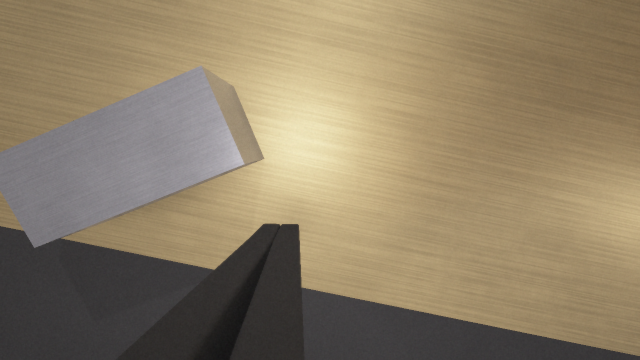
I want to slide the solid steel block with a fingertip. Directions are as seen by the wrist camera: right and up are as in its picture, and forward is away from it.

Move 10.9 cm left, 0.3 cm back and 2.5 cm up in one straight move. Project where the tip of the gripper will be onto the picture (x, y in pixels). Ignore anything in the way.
(31, 191)

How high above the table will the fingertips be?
2.7 cm

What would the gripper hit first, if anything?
The solid steel block
